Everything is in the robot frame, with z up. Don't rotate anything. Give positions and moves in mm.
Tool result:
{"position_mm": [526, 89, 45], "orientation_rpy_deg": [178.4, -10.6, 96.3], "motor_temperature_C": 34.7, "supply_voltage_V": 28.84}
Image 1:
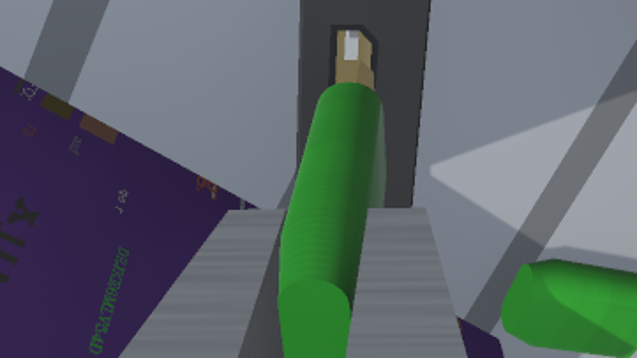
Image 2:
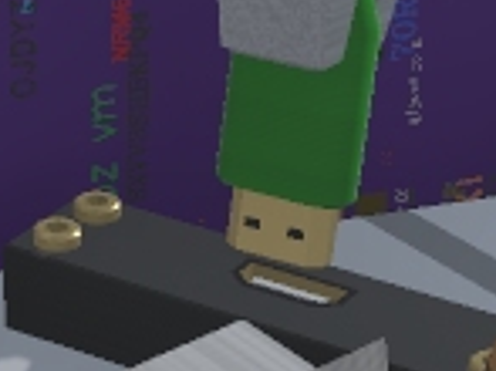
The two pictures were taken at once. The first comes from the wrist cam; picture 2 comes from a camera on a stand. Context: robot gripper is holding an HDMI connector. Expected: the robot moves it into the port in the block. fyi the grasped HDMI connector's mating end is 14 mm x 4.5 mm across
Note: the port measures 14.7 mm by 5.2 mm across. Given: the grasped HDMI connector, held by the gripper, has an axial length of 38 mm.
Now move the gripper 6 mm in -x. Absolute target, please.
[520, 89, 45]
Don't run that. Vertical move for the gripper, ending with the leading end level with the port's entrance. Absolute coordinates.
[526, 89, 41]
